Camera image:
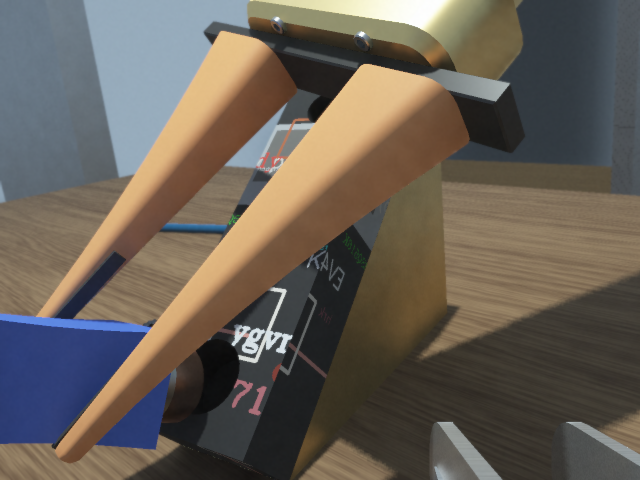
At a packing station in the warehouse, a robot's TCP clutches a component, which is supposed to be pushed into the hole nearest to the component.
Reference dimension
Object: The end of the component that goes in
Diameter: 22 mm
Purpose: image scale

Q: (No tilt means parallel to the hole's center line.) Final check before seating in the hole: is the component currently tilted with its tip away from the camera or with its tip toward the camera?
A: It is tilted with its tip 3° toward the camera.
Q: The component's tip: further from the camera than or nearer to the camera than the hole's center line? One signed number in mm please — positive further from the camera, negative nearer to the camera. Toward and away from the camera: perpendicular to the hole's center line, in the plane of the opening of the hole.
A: 2.3
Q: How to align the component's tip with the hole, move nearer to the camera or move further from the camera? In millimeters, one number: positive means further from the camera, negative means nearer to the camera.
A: -2.3
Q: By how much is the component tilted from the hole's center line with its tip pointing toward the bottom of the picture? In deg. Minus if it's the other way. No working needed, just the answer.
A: -21
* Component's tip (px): (179, 382)
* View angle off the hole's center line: 42°
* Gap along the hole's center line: 5.5 mm
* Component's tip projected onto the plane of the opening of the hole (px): (190, 389)
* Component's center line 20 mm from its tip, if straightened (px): (132, 354)
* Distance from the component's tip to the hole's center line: 5.9 mm
